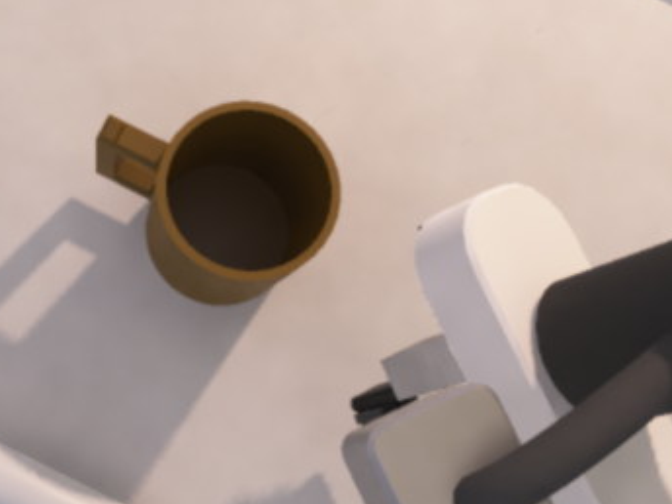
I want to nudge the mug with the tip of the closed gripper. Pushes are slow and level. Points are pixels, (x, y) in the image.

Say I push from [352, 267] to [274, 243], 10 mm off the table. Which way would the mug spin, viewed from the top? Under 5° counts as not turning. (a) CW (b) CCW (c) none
c
